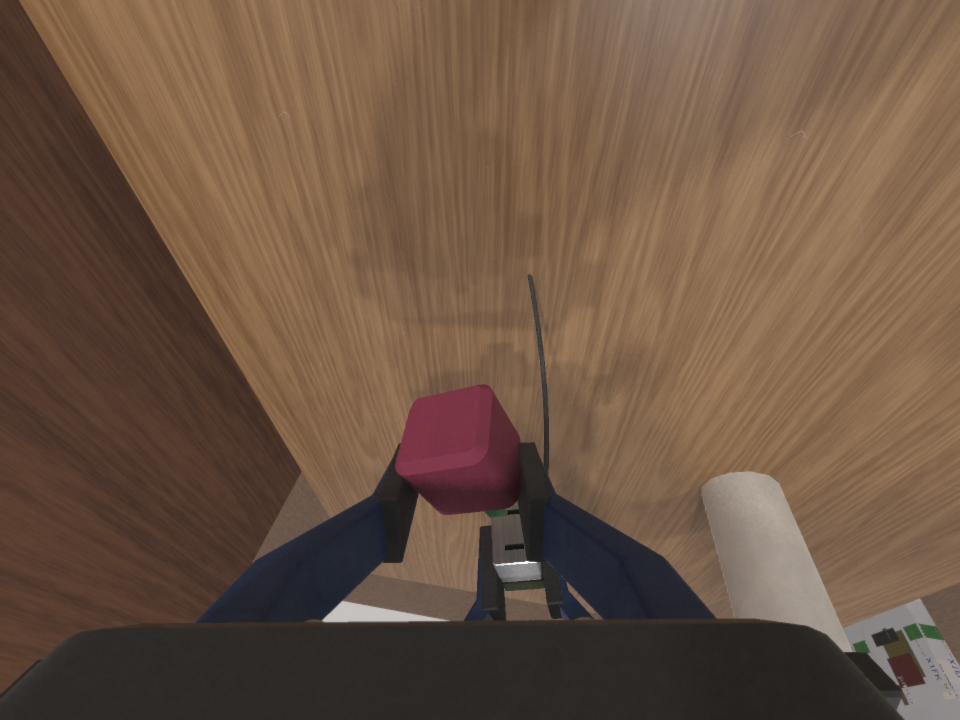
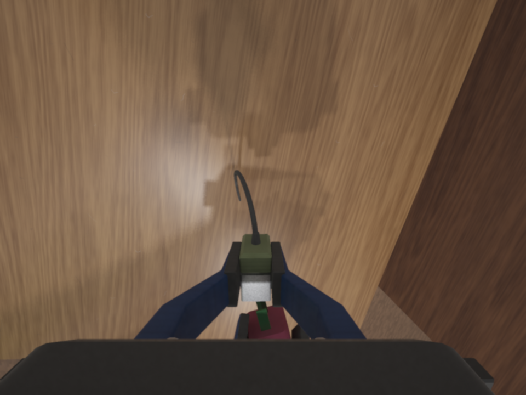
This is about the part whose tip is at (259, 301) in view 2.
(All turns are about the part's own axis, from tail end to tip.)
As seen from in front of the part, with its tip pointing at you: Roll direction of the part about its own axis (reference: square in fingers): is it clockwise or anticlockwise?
Anticlockwise
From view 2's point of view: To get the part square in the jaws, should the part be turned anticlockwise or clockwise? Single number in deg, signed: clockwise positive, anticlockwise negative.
+6
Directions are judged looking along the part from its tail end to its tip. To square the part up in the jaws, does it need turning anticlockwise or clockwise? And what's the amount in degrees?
Anticlockwise, 6°
